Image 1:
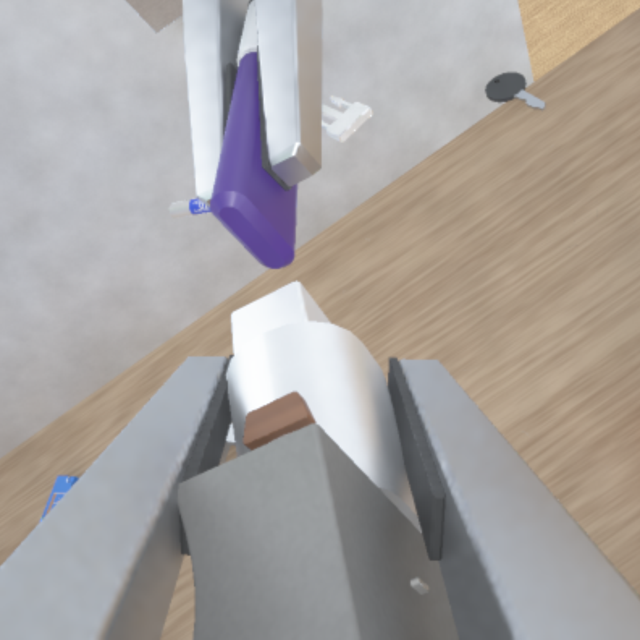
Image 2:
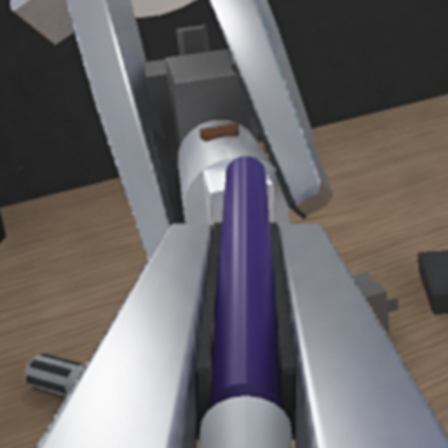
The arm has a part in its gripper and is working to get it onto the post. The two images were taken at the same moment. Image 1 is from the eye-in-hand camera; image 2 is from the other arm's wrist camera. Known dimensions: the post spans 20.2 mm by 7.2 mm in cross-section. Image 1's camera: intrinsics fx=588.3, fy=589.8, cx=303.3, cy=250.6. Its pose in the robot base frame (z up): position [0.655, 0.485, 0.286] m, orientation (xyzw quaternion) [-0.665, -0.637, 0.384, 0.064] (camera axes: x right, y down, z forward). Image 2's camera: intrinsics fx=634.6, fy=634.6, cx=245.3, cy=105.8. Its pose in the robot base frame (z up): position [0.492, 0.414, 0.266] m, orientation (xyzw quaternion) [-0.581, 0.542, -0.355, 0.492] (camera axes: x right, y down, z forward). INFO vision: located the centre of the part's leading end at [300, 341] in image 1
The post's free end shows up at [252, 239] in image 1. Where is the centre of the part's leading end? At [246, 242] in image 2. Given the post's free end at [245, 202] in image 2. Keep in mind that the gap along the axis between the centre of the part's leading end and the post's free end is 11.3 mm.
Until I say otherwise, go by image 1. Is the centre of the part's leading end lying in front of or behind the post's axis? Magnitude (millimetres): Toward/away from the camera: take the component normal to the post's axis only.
Behind, 12.9 mm

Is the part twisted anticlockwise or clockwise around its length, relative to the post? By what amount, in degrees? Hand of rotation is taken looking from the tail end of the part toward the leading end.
Clockwise, 5.0 degrees

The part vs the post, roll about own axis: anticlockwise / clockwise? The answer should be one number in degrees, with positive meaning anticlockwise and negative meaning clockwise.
-5.0

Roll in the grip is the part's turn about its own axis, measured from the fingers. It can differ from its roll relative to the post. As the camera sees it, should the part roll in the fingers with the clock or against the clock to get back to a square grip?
with the clock

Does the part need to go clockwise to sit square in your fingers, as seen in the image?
Yes

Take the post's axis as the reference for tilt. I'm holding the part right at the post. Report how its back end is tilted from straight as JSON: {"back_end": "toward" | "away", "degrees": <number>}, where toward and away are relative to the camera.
{"back_end": "toward", "degrees": 6.5}

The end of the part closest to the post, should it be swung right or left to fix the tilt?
It should be swung right.
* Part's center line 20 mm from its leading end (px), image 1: [320, 440]
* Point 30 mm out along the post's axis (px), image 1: [234, 390]
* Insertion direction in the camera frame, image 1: [0.02, -0.70, 0.72]
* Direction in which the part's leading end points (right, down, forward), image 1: [-0.15, -0.62, 0.77]
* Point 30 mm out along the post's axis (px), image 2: [245, 133]
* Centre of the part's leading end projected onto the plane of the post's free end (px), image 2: [246, 276]
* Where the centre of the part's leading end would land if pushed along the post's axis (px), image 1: [301, 292]
